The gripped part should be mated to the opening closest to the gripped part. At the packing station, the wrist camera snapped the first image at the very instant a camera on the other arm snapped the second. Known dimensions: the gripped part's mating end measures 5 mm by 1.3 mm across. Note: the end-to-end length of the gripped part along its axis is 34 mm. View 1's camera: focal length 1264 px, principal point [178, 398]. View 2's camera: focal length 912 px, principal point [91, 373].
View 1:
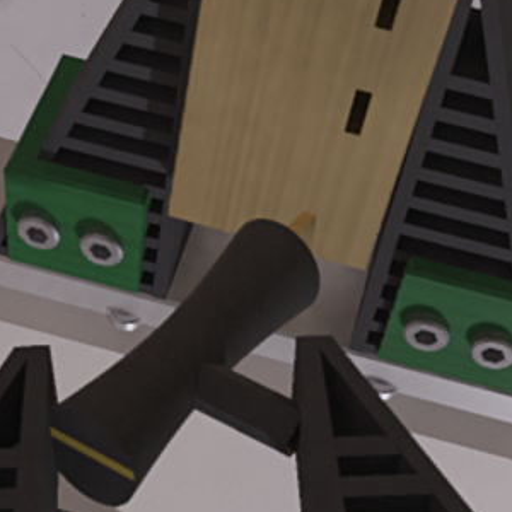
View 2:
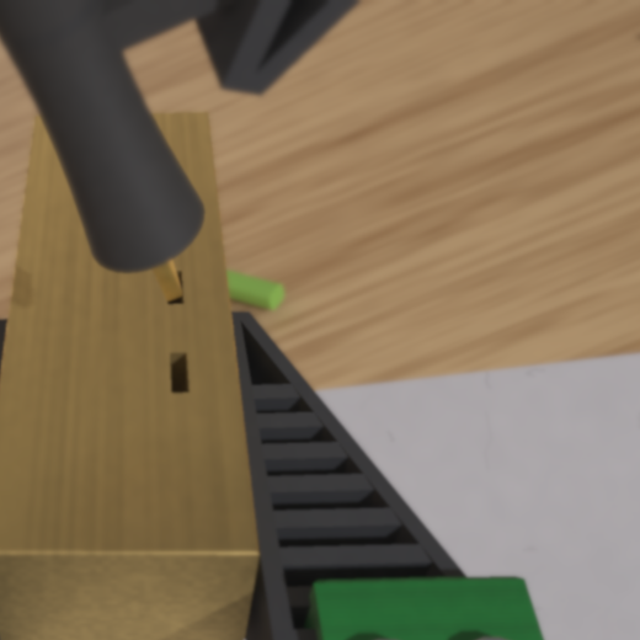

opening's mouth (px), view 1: [358, 112]
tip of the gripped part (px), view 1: [308, 233]
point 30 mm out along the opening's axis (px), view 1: [297, 322]
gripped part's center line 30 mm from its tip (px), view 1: [116, 427]
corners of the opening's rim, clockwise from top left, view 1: [356, 88], [373, 93], [360, 136], [343, 131]
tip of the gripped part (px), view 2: [170, 280]
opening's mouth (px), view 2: [179, 372]
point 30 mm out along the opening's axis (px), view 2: [191, 86]
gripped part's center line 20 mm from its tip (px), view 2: [74, 68]
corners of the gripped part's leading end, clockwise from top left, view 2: [157, 264], [172, 258], [183, 296], [167, 302]
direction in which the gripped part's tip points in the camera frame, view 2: [0.38, 0.64, 0.67]
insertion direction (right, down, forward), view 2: [0.04, 0.69, 0.73]
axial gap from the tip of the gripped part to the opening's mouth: 14.9 mm
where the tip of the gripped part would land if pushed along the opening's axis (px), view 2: [166, 401]
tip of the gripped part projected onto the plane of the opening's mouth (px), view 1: [336, 138]

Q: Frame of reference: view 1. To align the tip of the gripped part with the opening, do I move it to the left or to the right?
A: right

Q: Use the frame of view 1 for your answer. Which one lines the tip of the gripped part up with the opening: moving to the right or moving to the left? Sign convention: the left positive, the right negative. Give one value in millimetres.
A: -1.3

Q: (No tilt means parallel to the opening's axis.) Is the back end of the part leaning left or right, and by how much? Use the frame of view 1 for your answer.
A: Left, 20.0°

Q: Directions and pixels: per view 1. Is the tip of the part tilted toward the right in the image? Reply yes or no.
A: yes

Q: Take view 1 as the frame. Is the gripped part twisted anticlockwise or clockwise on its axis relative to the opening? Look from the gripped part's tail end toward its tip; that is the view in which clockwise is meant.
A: anticlockwise

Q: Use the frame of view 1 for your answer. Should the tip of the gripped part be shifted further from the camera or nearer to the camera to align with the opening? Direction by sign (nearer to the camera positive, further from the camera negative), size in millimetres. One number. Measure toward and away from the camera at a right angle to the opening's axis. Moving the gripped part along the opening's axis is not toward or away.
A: 3.7

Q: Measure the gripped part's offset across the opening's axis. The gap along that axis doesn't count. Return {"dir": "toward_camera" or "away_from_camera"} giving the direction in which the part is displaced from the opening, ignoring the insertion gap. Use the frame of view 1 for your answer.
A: {"dir": "away_from_camera"}

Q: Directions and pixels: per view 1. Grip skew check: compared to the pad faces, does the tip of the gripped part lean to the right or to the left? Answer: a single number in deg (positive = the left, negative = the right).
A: -36.5
